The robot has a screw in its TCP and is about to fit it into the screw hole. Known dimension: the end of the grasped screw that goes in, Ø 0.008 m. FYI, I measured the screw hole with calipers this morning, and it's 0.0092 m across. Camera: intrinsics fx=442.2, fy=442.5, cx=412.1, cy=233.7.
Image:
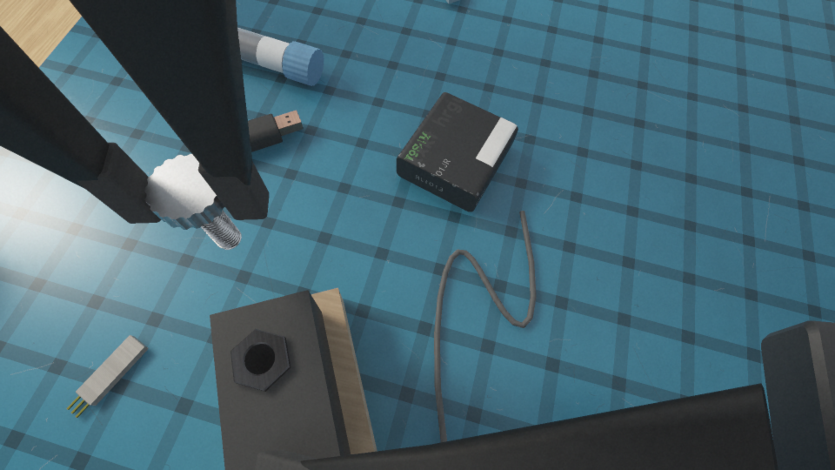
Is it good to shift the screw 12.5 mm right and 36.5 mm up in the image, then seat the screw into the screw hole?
Not yet. That move goes the wrong way. Shift the screw 12.5 mm right and 36.5 mm down in the image. Then guide it straight in.

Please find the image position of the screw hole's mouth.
(259, 358)

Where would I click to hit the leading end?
(229, 238)

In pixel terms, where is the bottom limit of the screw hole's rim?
(257, 374)

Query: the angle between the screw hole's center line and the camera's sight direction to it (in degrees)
19

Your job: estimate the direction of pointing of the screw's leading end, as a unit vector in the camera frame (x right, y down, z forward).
[-0.03, 0.41, 0.91]

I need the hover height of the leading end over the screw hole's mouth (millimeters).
7.8

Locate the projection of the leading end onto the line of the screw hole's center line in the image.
(251, 354)

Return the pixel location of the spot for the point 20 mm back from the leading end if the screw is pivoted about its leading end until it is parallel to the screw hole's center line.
(205, 210)

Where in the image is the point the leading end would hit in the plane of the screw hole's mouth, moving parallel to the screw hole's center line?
(237, 248)
